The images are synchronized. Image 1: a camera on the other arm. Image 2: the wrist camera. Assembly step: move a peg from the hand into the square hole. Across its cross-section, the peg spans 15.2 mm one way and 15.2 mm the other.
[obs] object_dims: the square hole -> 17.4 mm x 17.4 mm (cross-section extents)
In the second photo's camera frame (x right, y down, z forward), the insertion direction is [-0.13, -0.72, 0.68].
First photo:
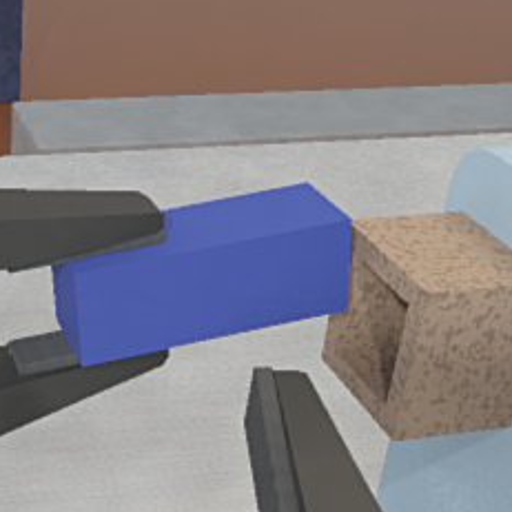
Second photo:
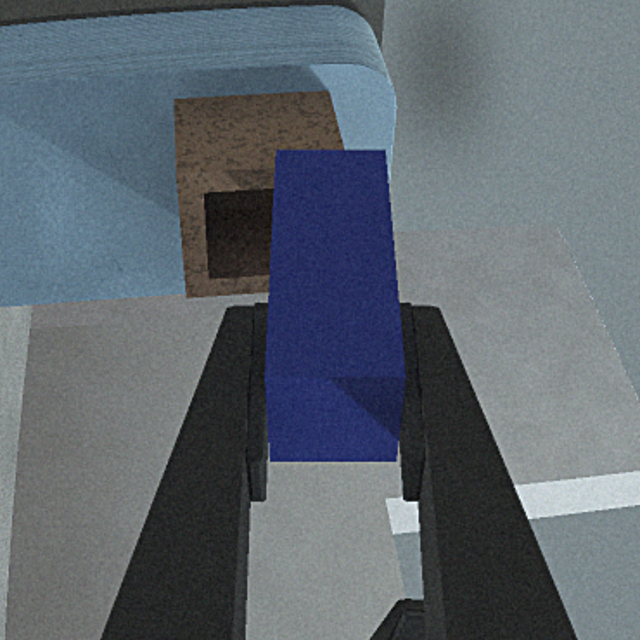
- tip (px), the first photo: (327, 245)
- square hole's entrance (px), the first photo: (369, 328)
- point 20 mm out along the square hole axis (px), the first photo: (247, 340)
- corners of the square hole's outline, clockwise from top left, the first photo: (353, 252), (409, 304), (385, 406), (334, 349)
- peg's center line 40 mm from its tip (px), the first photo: (78, 296)
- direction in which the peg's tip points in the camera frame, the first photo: [0.97, -0.21, 0.15]
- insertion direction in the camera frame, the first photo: [0.97, -0.11, 0.22]
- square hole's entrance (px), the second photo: (263, 233)
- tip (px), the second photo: (330, 192)
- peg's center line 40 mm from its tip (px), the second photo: (334, 407)
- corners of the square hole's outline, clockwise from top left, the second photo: (203, 192), (321, 185), (317, 272), (208, 279)
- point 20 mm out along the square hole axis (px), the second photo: (276, 327)
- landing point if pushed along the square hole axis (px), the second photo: (326, 176)
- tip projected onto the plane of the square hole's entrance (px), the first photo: (349, 243)
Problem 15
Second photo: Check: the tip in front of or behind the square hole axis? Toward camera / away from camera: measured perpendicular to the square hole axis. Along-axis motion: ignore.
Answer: in front
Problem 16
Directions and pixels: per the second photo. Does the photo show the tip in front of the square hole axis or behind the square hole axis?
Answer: in front
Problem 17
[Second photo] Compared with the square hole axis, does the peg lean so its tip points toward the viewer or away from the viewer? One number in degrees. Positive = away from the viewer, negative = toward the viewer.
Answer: +1
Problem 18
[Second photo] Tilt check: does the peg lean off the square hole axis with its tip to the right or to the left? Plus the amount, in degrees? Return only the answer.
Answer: right, 7°
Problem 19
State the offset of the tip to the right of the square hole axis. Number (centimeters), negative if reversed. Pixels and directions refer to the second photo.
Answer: +1.08
